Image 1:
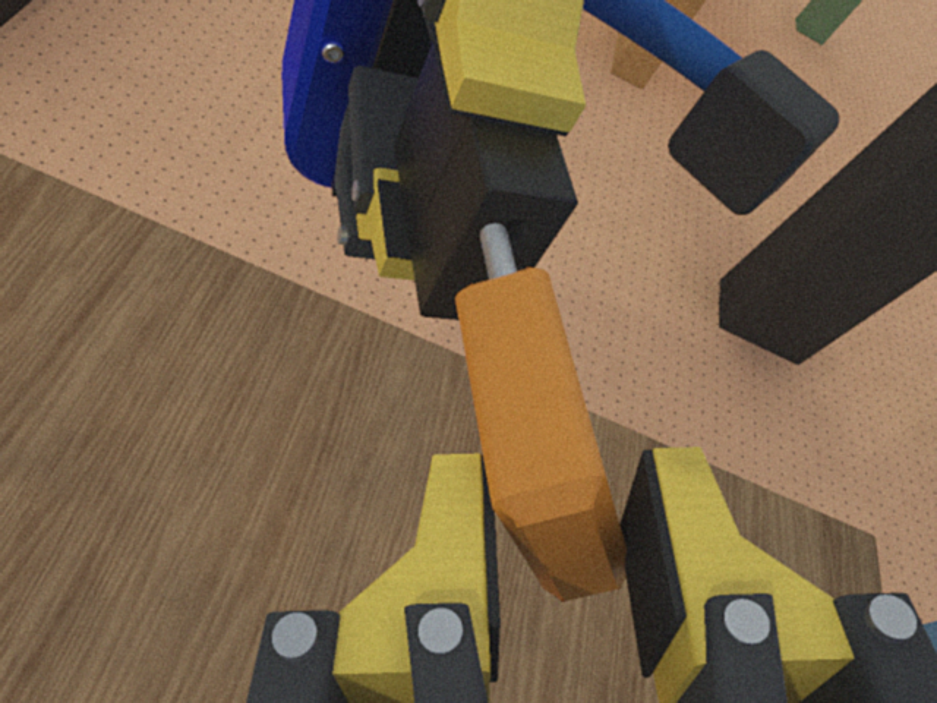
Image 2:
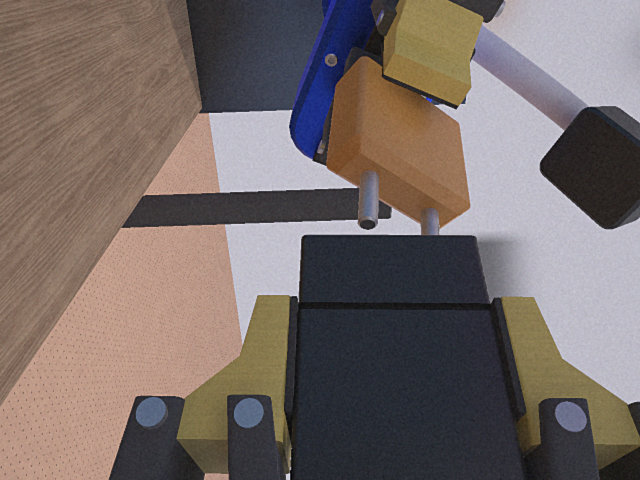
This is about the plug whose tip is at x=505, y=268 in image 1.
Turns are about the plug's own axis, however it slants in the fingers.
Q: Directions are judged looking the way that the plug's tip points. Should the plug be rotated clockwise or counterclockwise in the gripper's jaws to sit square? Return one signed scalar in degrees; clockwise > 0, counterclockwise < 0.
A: 14.4
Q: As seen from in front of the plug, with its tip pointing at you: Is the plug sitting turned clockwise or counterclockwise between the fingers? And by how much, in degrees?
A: clockwise, 14.4°
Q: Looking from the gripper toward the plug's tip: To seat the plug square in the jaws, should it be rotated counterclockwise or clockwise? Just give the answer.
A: clockwise
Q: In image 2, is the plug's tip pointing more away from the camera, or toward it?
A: toward
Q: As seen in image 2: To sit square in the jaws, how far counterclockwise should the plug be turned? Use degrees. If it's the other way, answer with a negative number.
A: 14.4
